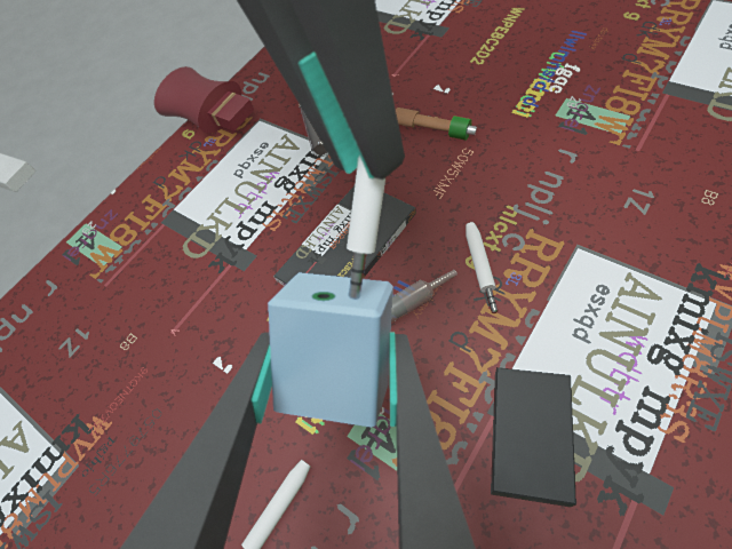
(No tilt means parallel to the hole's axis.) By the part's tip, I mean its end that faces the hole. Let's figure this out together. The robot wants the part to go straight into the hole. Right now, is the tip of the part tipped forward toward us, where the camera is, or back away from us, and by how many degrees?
Forward toward us, 7 degrees.

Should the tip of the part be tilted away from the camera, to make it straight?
Yes

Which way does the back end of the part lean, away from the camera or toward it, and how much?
Away from the camera, 7 degrees.

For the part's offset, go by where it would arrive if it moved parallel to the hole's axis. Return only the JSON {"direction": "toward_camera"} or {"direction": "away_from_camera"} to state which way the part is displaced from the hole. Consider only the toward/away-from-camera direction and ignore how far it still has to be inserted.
{"direction": "toward_camera"}

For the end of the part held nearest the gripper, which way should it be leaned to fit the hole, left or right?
left

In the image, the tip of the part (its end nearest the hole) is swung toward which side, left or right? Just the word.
left

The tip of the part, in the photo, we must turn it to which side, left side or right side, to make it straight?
right

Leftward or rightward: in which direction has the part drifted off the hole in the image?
Rightward
